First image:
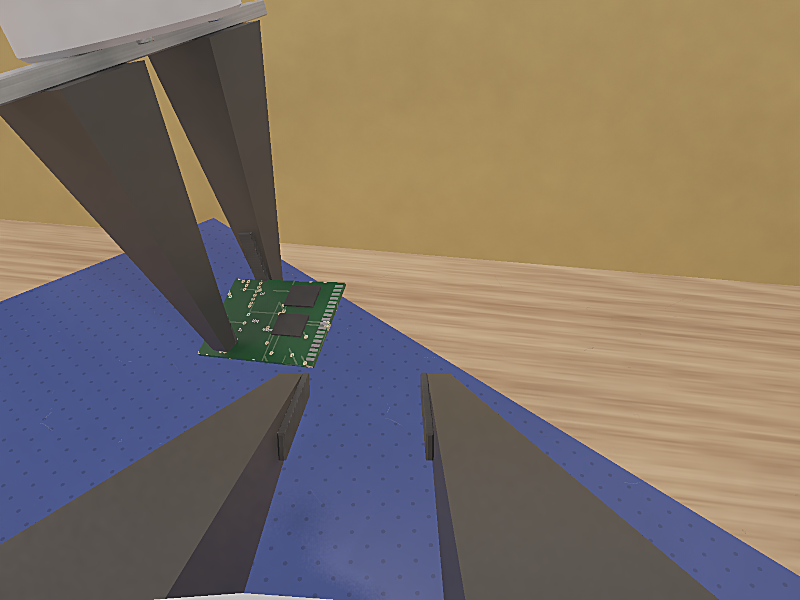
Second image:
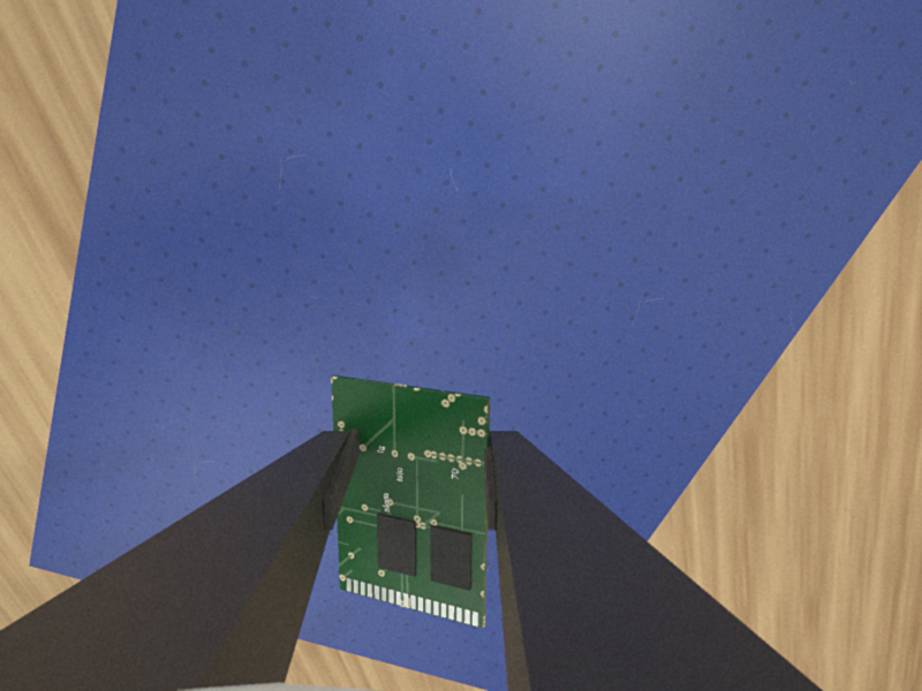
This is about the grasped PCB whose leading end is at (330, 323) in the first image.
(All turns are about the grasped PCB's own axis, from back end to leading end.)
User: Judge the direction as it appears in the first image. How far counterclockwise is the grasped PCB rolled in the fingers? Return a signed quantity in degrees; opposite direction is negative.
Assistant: 22
